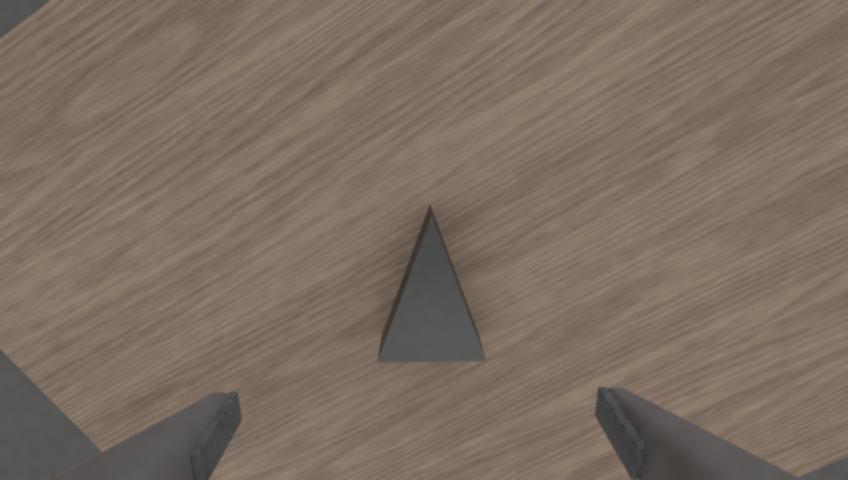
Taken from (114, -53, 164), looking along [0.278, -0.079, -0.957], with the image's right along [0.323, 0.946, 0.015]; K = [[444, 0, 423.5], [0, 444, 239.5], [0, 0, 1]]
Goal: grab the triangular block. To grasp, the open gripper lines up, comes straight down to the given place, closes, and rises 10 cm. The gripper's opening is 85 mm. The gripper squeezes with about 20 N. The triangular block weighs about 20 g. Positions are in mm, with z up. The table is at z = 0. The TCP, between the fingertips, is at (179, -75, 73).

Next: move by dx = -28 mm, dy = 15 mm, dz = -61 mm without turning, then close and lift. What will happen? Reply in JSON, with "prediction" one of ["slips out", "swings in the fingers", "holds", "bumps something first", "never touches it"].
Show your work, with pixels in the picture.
Open fingertips: (312, 216) and (554, 214)
Their height above the table: 13 mm
Way in: clear.
The fingers overlap it by 7 mm from their tips.
Width at the pads: 3 mm
Once gripped, the pads press on it about 20° from head-on.
Weight: about 20 g
Center of mass: (430, 304), 34 mm horizontally from the middle of where it's gripped
The pads can hold that.
Answer: {"prediction": "holds"}

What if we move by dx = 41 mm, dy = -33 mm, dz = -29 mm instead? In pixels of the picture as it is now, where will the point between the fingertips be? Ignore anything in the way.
(366, 473)

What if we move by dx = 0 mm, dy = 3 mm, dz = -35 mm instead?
(427, 328)

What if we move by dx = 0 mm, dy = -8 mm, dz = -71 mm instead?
(398, 293)

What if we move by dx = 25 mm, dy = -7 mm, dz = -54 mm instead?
(423, 369)

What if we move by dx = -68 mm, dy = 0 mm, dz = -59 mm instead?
(349, 118)

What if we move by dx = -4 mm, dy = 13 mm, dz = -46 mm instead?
(450, 296)
